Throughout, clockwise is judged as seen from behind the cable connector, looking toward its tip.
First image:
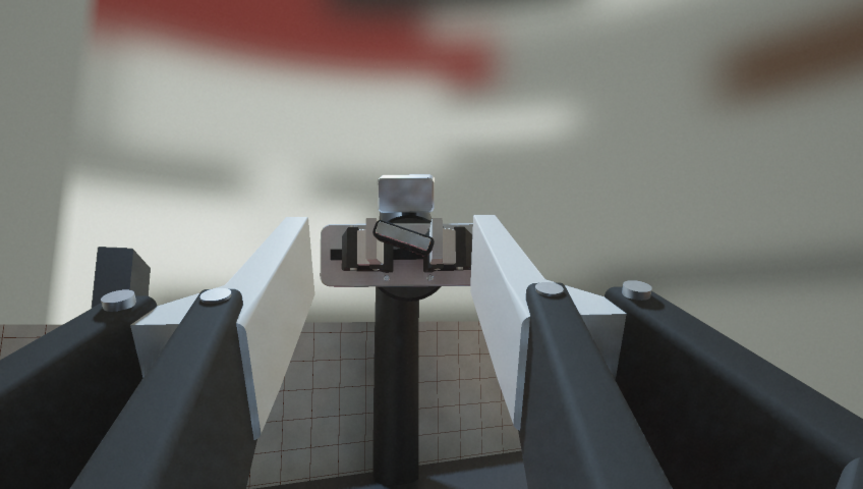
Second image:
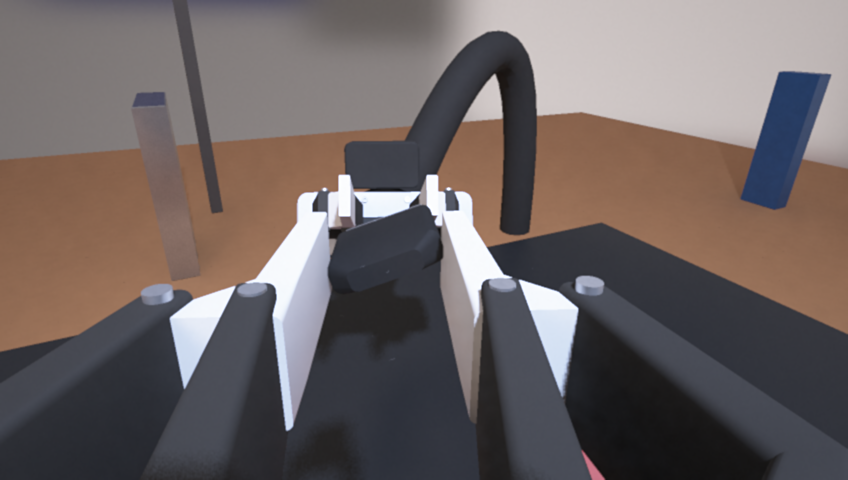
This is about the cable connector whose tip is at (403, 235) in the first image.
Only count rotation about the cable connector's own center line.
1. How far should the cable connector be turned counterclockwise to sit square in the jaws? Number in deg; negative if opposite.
-19
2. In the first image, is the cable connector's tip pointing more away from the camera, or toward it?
toward
